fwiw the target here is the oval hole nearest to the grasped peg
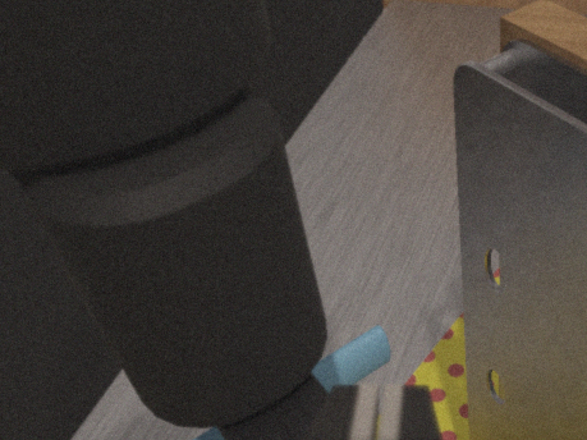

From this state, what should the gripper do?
It's lined up and straight, so guide it straight in.
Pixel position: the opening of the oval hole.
(495, 271)
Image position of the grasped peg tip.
(384, 343)
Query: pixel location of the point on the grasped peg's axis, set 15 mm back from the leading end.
(338, 372)
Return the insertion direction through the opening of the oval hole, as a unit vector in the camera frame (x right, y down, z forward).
[0.78, -0.45, 0.44]
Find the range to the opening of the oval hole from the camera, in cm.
22.2 cm
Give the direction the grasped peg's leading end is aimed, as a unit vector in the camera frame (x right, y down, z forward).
[0.78, -0.45, 0.44]
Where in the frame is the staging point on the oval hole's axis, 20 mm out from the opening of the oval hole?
(443, 303)
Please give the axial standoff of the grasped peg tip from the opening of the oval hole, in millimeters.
41.3
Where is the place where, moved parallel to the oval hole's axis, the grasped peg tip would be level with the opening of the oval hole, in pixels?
(496, 272)
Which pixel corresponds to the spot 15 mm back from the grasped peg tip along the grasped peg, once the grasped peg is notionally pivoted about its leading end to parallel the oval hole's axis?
(337, 372)
